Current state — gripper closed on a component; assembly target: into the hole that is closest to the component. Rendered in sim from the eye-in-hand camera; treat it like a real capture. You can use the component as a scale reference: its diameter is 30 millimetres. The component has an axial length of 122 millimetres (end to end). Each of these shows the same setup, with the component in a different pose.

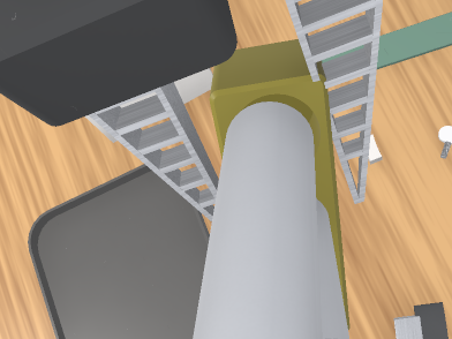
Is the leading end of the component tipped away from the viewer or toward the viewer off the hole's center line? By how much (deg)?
Toward, 4°
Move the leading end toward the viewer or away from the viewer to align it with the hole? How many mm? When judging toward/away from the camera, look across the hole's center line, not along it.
Toward, 1.0 mm
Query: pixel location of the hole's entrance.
(276, 137)

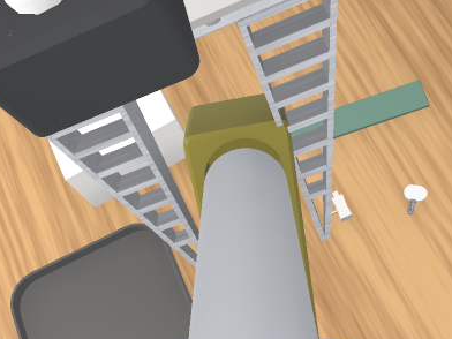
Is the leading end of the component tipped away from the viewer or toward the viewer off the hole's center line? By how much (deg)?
0°
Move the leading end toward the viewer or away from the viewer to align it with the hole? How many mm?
0.0 mm
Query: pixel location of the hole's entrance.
(245, 178)

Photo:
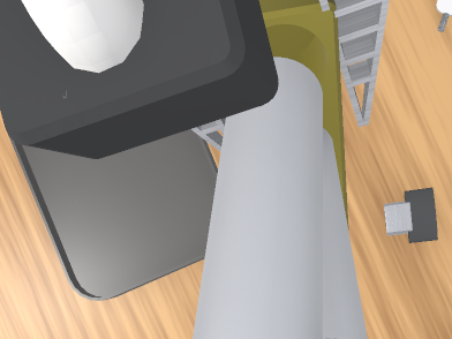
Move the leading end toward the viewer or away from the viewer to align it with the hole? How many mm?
Toward, 2.5 mm
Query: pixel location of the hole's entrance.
(282, 68)

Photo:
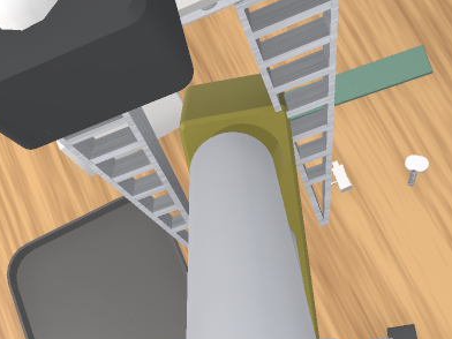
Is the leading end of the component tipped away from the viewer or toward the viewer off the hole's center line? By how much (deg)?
0°
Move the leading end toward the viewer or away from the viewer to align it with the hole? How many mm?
Away, 0.2 mm
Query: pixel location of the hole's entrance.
(242, 164)

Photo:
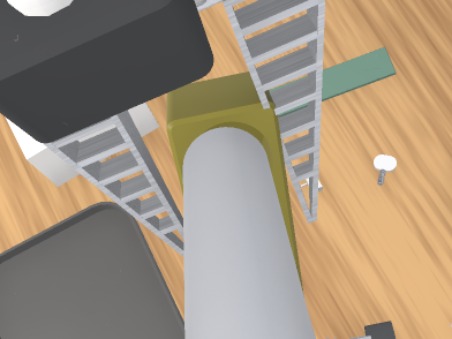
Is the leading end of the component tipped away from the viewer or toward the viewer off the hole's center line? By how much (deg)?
Toward, 2°
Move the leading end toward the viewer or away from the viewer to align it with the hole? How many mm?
Away, 1.6 mm
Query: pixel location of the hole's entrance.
(231, 162)

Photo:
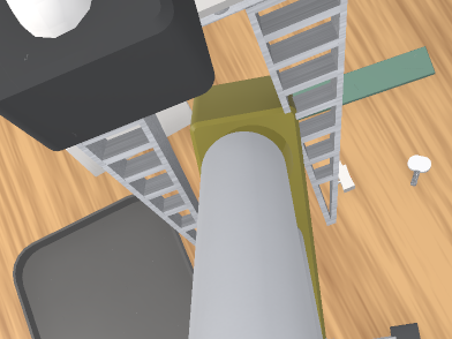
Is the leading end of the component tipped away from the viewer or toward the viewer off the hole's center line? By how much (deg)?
0°
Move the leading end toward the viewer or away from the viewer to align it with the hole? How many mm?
Away, 2.6 mm
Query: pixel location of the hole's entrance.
(252, 164)

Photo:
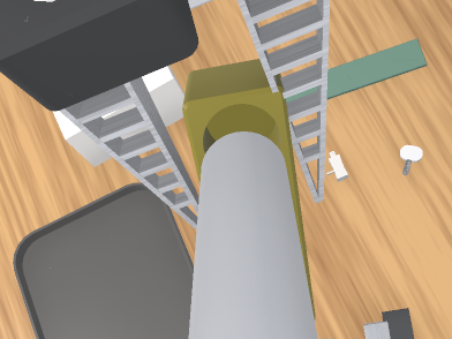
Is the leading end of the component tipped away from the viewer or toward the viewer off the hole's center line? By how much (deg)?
0°
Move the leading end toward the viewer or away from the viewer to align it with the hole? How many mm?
Away, 0.1 mm
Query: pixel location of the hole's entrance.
(242, 142)

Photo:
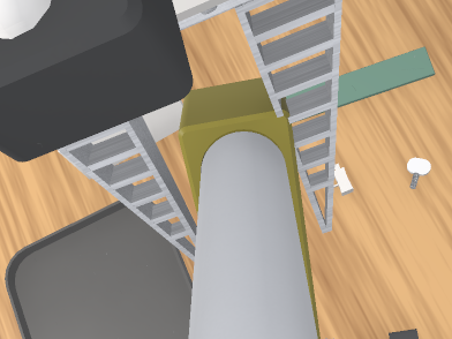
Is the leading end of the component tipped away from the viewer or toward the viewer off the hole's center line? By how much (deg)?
0°
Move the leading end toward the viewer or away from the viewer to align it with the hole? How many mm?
0.0 mm
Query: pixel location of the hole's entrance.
(243, 170)
